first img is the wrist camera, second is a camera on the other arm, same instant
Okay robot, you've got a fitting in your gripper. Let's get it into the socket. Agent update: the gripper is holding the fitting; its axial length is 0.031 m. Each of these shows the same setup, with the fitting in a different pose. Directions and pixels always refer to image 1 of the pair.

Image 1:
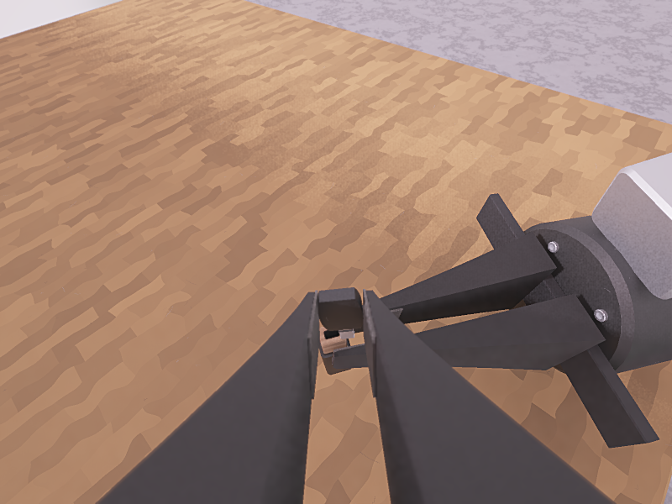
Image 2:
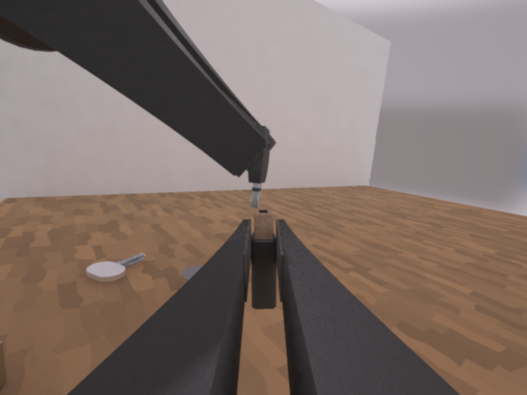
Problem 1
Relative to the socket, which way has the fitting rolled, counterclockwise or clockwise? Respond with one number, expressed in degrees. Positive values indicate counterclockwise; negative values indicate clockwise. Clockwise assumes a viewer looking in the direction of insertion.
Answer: -12
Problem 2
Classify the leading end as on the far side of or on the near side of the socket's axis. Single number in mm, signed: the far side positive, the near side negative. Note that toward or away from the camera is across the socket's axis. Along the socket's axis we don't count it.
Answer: -2.9
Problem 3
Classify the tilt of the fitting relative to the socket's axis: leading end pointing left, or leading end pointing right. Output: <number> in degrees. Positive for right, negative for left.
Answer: 3
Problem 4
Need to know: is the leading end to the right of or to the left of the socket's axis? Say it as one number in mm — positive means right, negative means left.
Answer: 6.0
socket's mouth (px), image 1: (331, 333)
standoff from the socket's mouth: 3.2 mm

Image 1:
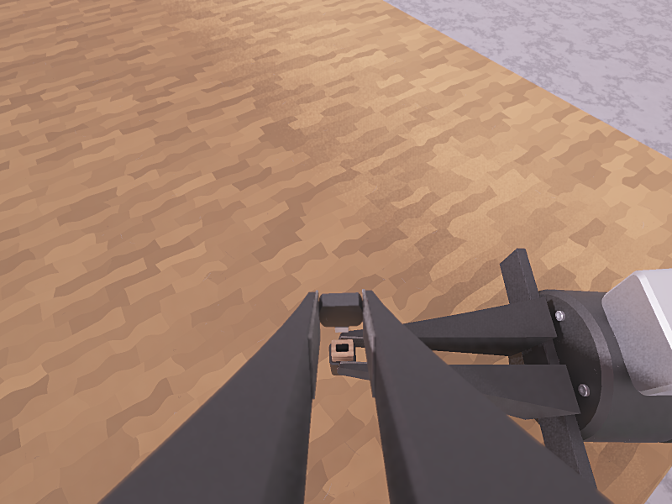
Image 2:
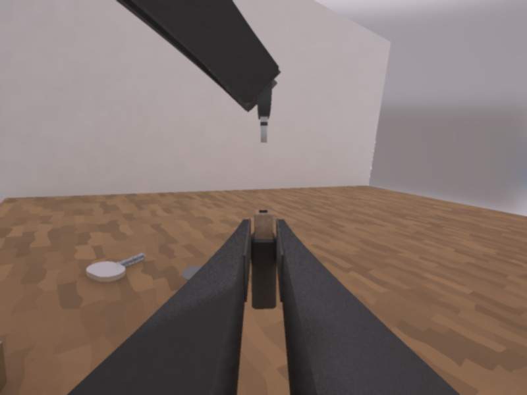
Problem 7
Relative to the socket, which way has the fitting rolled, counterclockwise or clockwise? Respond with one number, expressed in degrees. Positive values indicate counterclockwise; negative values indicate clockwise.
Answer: 0
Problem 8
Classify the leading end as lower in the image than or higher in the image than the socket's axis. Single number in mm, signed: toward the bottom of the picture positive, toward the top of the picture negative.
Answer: -0.3
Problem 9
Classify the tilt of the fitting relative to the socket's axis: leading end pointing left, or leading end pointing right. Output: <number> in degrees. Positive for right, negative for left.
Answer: 0
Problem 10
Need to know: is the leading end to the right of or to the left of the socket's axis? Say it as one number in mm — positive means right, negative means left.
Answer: 0.0
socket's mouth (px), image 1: (342, 347)
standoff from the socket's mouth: 28.7 mm
